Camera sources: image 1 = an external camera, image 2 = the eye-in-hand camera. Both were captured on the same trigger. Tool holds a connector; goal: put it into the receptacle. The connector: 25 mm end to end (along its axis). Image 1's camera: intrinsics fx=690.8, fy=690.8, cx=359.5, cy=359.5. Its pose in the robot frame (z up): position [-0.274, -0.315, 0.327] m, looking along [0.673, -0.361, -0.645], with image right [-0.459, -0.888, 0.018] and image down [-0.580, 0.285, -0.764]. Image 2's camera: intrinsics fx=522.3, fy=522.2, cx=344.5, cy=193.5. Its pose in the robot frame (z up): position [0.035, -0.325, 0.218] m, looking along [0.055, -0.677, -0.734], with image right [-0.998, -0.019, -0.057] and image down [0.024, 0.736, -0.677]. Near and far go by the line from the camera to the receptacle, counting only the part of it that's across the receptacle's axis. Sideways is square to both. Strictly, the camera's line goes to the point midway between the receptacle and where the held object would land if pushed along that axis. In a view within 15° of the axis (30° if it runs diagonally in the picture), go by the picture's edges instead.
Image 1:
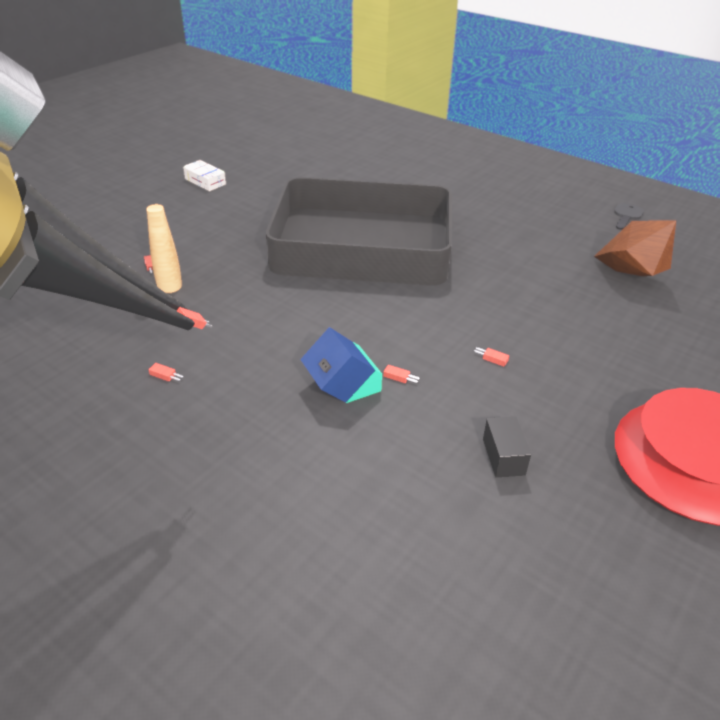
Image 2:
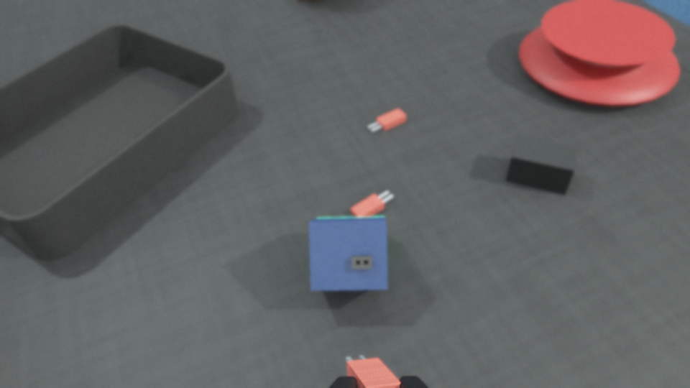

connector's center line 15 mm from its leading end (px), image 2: (370, 378)
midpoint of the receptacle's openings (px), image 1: (324, 364)
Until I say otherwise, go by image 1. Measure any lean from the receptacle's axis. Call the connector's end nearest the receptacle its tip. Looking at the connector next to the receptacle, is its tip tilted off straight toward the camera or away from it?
Its tip is tilted off away from the camera.
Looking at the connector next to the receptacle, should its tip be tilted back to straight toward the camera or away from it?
Its tip should be tilted back toward the camera.
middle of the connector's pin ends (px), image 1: (210, 324)
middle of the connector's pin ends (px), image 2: (354, 358)
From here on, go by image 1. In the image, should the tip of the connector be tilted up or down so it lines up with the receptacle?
down
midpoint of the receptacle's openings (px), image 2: (362, 262)
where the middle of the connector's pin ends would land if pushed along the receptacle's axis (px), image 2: (361, 292)
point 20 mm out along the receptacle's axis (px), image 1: (304, 353)
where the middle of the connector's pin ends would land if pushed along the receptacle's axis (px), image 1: (311, 378)
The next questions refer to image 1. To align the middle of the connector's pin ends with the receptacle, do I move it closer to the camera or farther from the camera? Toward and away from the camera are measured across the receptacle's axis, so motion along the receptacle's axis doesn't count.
closer
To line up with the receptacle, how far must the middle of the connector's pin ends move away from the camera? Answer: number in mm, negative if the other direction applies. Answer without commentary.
-4.4
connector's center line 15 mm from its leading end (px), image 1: (192, 318)
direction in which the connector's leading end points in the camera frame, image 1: [0.45, 0.16, 0.88]
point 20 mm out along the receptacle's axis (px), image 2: (360, 269)
